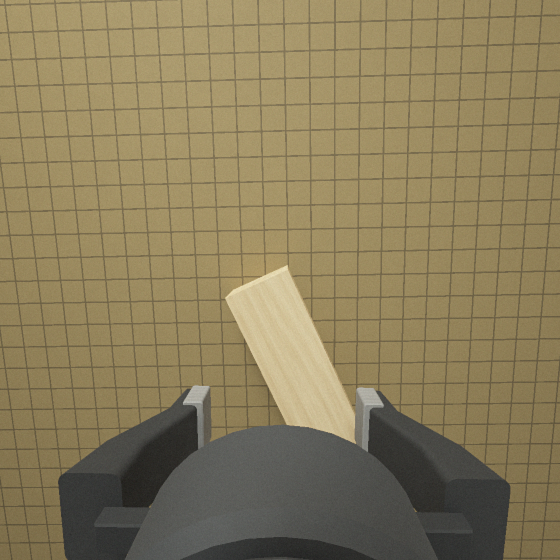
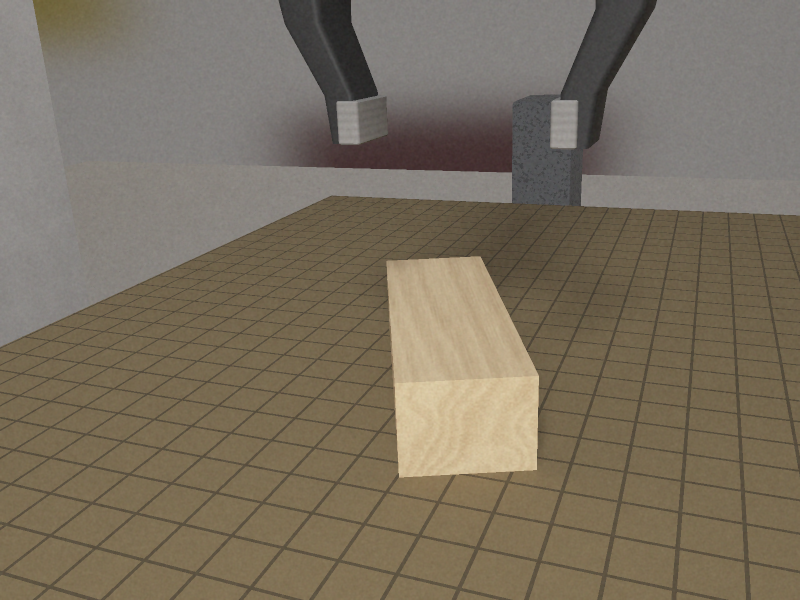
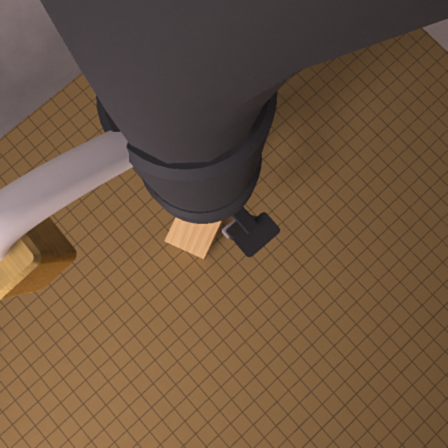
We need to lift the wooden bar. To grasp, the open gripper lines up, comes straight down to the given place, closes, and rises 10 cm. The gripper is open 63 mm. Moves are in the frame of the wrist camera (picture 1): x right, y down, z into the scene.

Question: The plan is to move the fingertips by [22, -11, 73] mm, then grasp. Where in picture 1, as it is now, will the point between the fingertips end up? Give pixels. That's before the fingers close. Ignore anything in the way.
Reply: [315, 350]

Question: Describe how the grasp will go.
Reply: A finger hits the wooden bar on the way in.

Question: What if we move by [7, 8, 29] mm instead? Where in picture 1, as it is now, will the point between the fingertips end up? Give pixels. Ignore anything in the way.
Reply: [295, 405]

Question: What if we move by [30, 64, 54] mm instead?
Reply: [331, 481]
